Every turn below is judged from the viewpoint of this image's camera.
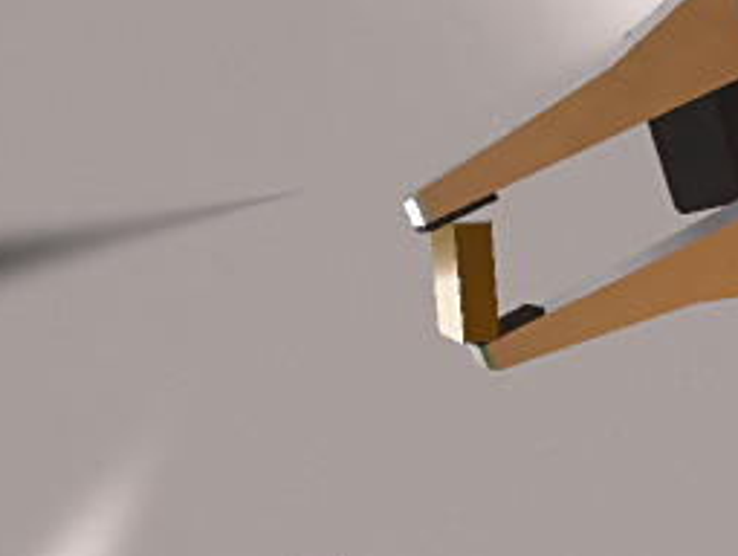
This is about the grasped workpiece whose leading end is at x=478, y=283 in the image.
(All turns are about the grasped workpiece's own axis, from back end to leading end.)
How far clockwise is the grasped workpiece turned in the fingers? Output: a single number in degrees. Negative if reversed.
20
